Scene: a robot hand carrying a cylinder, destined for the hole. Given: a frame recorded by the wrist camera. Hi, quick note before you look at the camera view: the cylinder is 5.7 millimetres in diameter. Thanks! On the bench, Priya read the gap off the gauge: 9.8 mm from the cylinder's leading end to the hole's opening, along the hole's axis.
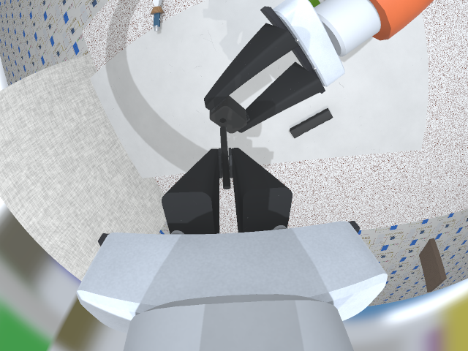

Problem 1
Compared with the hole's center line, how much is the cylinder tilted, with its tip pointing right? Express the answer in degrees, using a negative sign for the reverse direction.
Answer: -1

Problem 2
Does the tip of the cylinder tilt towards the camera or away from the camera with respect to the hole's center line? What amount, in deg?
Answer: towards, 2°

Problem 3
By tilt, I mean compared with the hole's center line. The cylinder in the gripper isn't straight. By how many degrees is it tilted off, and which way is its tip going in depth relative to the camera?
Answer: 2°, tip toward the camera

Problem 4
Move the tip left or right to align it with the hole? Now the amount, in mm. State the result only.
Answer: 0.0 mm
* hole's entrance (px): (222, 121)
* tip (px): (223, 128)
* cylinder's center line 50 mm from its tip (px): (226, 178)
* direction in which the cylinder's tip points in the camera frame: [-0.08, -0.88, 0.47]
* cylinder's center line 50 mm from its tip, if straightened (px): (225, 176)
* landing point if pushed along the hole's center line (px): (222, 120)
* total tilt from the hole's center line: 3°
